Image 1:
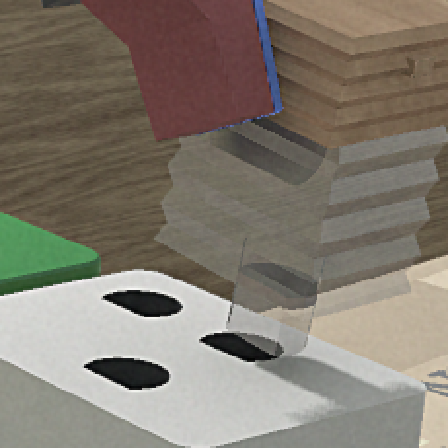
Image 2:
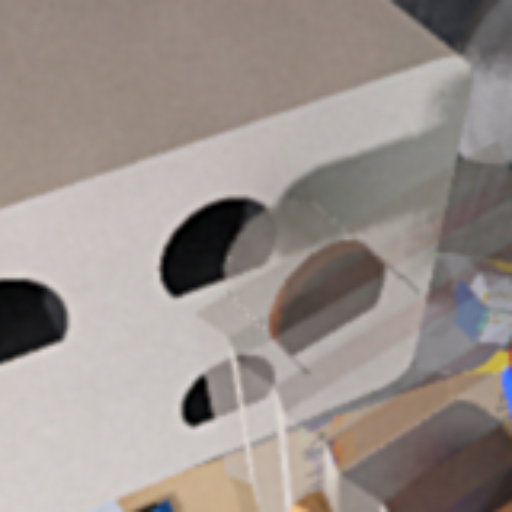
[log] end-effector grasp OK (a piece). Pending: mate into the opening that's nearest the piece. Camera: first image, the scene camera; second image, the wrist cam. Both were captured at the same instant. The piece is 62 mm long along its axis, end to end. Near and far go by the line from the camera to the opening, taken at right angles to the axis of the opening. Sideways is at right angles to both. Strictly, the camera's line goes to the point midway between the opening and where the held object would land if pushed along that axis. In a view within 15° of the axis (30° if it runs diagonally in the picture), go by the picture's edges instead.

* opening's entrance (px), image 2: [218, 253]
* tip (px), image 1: [265, 338]
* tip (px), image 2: [273, 252]
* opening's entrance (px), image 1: [240, 346]
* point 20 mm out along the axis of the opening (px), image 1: [251, 237]
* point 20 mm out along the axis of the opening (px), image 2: [301, 369]
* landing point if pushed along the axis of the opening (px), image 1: [263, 356]
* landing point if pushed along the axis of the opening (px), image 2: [260, 235]

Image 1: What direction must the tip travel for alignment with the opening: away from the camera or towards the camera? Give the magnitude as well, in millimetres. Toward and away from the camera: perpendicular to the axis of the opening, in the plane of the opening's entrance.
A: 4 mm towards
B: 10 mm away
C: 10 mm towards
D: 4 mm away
D

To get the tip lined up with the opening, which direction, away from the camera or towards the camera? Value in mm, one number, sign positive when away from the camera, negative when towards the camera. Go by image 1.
4
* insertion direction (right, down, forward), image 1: [-0.04, 0.93, 0.37]
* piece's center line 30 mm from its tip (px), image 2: [455, 420]
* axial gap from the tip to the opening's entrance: 3 mm

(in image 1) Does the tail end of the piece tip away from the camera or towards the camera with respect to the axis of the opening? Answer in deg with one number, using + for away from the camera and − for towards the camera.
-5

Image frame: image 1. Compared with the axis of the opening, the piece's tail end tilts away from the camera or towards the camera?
towards

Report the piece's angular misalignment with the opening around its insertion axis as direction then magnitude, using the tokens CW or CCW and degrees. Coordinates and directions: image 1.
CCW 4

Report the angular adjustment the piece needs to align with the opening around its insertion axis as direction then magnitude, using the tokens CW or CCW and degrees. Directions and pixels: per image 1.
CW 4
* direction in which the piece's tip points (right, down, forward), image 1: [-0.13, 0.88, 0.46]

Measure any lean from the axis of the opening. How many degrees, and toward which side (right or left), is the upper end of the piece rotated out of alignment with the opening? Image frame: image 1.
6° to the right
